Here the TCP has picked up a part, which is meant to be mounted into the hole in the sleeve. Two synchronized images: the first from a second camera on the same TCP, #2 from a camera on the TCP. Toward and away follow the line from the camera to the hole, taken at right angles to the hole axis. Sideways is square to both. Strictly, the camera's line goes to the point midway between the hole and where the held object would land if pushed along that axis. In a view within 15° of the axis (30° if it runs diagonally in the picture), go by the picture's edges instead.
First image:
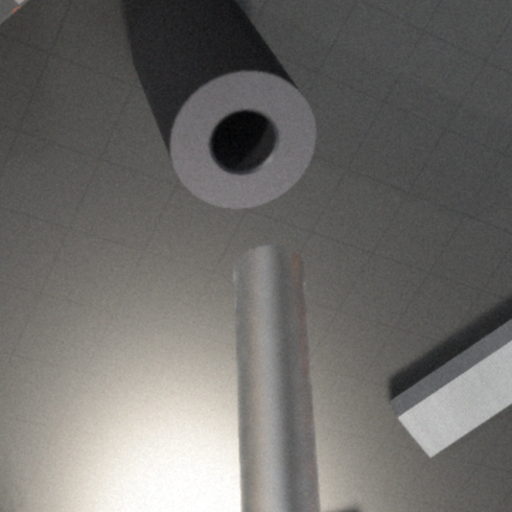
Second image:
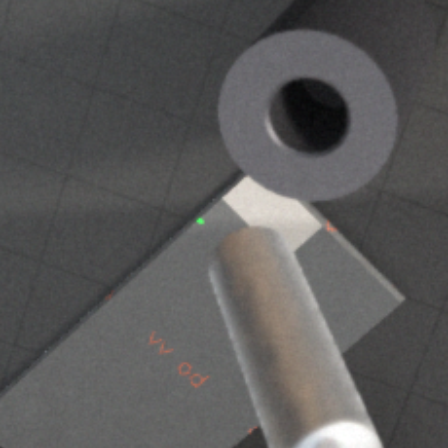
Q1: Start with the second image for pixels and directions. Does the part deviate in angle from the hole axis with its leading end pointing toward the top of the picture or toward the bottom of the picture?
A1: Up

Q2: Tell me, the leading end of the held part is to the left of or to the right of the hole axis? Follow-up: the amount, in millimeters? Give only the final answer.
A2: Right, 0.5 mm

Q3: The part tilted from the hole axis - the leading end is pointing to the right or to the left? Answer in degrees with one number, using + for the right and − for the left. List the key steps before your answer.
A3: Leading end at [249, 259]
20 mm back along its center line: [302, 390]
If it were straight, that would be at [182, 368]
The difference has a component of 110.7 px to the right
At about 13.43 px/mm, that's 110.7 / 13.43 = 8.2 mm
Its tail end leans asin(8.2 / 20) = 24° that way, so its leading end points to the left
=> -24

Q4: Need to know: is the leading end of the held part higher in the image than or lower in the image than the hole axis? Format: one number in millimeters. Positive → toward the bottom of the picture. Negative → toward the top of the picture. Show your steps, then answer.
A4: Leading end at [249, 259], hole at [307, 117]
Gap along the axis ≈ 28.1 mm
Pushed straight in, it lands at [314, 152]
Its miss has a component of 35.7 px toward the bottom of the picture
Scale that way ≈ 9.02 px/mm
Offset = 35.7 / 9.02 = 4.0 mm
=> 4.0
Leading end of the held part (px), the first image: [268, 260]
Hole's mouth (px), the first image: [244, 142]
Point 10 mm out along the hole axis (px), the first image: [263, 178]
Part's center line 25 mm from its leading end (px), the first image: [279, 484]
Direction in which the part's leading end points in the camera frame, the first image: [-0.08, -0.84, 0.53]
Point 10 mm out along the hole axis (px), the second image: [287, 147]
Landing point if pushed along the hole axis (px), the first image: [213, 146]

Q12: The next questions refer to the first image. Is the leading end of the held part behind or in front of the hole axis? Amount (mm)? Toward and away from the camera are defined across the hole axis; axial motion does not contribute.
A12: In front, 1.5 mm
